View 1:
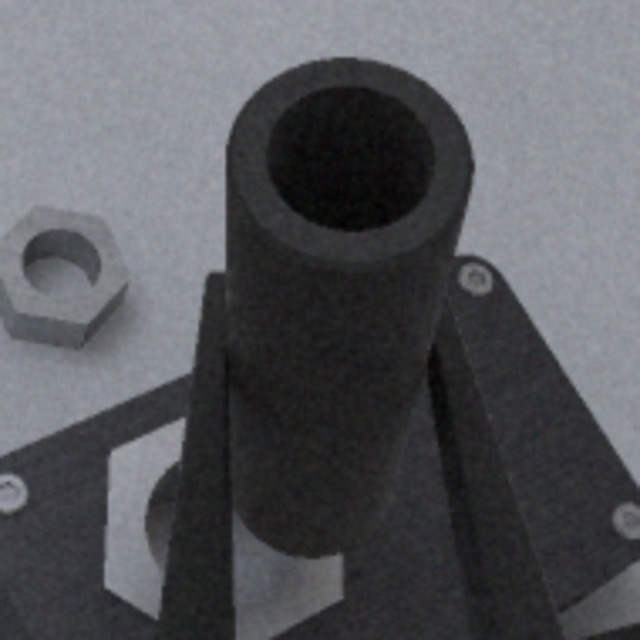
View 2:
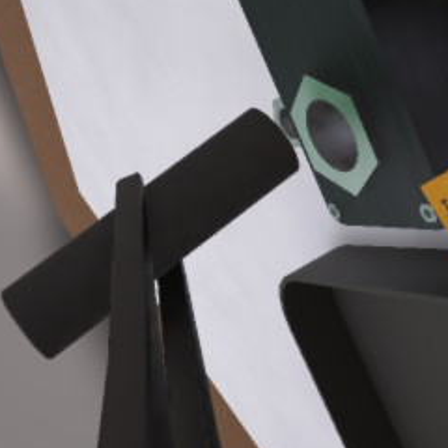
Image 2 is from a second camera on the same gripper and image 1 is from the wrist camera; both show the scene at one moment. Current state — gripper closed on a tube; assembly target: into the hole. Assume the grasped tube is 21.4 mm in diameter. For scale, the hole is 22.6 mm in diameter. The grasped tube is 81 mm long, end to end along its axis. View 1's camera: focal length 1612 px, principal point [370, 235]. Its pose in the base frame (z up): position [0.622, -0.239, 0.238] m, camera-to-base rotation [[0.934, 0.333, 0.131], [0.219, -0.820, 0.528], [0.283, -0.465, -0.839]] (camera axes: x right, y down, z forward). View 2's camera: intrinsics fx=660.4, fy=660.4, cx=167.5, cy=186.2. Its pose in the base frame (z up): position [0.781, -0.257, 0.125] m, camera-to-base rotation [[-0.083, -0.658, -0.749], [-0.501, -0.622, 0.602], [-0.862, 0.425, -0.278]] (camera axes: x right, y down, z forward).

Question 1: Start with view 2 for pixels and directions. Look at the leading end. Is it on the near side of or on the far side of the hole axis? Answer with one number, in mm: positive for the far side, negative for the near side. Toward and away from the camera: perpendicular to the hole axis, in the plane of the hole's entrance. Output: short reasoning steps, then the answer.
View 2: leading end at [272, 140], hole at [330, 136]
View 1: leading end at [311, 478], hole at [226, 524]
Let g be the gap along the axis, d the offset away from view 2's camera, and s the offset downward in view 2
s ≈ -6.2 mm
In view 2 it looks 14.0 mm out along the axis: 0.86 g + 0.51 d + 0.01 s = 14.0
In view 1 it looks 5.9 mm across the axis (right is positive): -0.94 d - 0.35 s = 5.9
Solving: g = 18.7 mm, d = -4.0 mm
So: -4.0
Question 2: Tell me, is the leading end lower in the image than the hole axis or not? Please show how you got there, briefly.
Leading end at [272, 140], hole at [330, 136]
Gap along the axis ≈ 18.6 mm
Pushed straight in, it lands at [327, 113]
Its miss has a component of 22.0 px toward the top of the picture
Scale that way ≈ 3.55 px/mm
Offset = 22.0 / 3.55 = 6.2 mm
So: no
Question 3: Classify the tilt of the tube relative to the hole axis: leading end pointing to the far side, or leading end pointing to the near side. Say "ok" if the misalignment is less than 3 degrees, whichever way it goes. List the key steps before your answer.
If it were straight, the tube would be seen about 64° from end-on
It's seen about 71° from end-on
Its tail end leans 71 - 64 = 7° to the far side, so its leading end points to the near side
So: near side
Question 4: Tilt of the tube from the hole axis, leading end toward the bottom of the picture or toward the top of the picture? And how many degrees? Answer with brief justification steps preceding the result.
Leading end at [272, 140]
50 mm back along its center line: [124, 251]
If it were straight, that would be at [109, 221]
The difference has a component of 34.1 px toward the bottom of the picture
At about 3.93 px/mm, that's 34.1 / 3.93 = 8.7 mm
Its tail end leans asin(8.7 / 50) = 10° that way, so its leading end points toward the top of the picture
So: up, 10 degrees
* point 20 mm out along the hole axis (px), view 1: [259, 475]
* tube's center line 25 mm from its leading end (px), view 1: [320, 405]
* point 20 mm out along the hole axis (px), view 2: [273, 165]
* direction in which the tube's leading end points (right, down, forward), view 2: [0.79, -0.59, 0.16]
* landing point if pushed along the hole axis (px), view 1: [278, 523]
